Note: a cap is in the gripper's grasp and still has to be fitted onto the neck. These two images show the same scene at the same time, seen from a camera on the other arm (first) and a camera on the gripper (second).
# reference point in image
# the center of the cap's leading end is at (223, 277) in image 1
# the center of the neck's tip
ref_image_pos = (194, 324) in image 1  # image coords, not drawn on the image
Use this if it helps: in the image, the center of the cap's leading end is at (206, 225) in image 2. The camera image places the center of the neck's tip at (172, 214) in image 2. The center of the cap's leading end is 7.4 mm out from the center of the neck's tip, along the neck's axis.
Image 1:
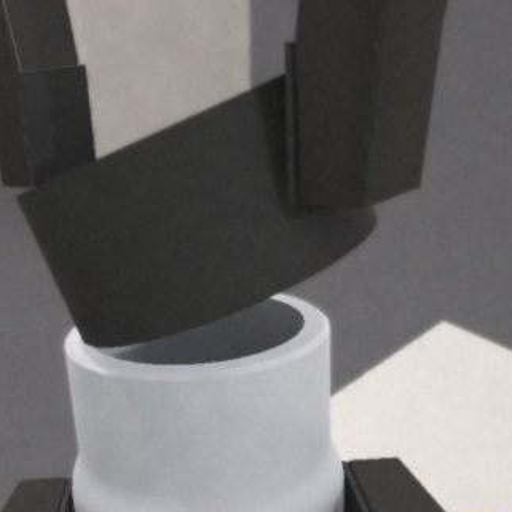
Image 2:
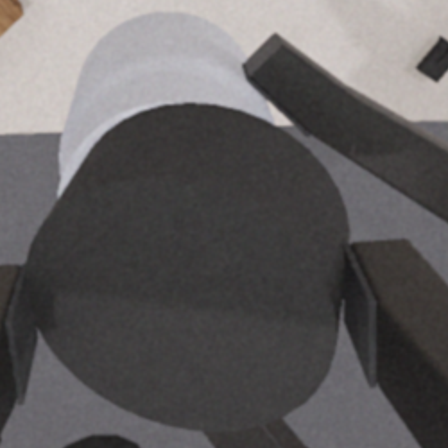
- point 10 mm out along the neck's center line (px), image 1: (189, 257)
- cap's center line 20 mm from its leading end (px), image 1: (167, 139)
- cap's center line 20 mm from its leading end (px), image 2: (174, 308)
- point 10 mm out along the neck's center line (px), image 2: (174, 241)
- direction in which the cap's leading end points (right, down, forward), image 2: [0.32, -0.49, 0.81]
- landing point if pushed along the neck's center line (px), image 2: (203, 206)
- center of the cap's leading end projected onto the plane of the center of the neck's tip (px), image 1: (226, 327)
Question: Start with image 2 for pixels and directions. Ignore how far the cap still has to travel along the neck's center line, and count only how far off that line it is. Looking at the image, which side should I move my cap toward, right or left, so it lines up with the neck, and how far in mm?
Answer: Left, 5.1 mm
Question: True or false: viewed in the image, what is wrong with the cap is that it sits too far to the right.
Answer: True
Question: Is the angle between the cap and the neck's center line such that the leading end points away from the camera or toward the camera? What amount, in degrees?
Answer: toward, 9°
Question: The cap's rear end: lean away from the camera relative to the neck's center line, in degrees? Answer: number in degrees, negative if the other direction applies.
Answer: 9
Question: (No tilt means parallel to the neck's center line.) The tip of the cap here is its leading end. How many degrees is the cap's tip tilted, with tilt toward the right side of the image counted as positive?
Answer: 16°
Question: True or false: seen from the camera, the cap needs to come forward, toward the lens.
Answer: False
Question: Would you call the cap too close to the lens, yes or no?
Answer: Yes
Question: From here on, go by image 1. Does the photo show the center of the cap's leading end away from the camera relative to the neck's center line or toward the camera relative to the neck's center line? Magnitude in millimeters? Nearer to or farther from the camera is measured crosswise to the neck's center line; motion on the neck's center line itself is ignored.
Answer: toward, 2.4 mm
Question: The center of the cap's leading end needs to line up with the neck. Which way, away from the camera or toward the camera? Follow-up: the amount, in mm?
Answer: away, 2.4 mm
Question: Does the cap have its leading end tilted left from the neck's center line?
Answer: no
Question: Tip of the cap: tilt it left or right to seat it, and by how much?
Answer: Left by 18°
